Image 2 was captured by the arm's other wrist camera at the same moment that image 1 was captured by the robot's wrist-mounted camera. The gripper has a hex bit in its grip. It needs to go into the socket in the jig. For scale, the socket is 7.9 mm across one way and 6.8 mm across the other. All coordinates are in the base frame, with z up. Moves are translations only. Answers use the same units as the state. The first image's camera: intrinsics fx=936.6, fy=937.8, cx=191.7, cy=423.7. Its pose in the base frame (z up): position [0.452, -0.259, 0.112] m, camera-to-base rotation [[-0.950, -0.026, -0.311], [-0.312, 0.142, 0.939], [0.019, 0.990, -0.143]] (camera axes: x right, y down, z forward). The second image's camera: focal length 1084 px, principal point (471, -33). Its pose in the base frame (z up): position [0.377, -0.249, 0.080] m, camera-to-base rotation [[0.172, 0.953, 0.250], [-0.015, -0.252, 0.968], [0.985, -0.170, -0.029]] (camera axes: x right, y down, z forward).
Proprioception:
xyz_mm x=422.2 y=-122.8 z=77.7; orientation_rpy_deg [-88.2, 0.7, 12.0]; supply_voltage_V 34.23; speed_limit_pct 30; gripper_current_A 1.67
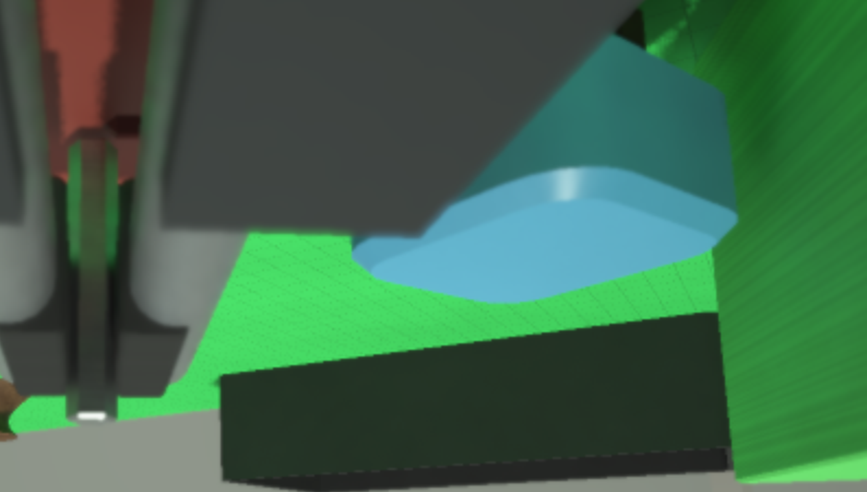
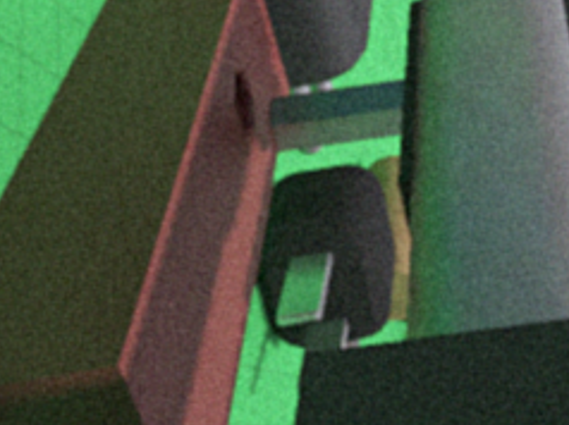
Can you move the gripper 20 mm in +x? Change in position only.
x=20.0 y=0.0 z=0.0

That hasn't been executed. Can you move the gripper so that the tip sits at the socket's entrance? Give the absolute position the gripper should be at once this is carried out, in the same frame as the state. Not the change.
x=417.3 y=-126.7 z=75.8
